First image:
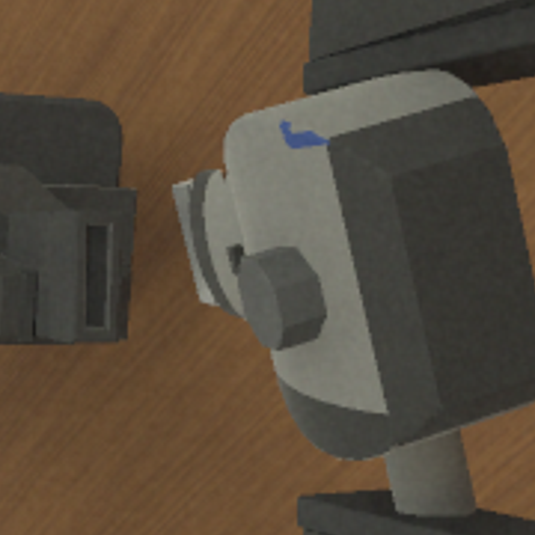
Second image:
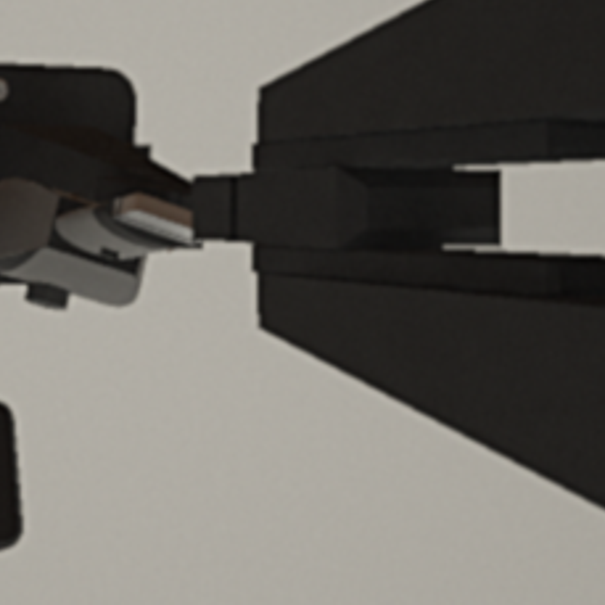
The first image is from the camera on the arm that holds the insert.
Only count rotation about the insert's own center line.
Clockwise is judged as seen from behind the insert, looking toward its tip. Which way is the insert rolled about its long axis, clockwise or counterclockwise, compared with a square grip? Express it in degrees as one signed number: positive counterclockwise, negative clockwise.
17
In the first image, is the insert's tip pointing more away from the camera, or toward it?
Away
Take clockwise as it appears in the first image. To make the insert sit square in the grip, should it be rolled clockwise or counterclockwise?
Clockwise
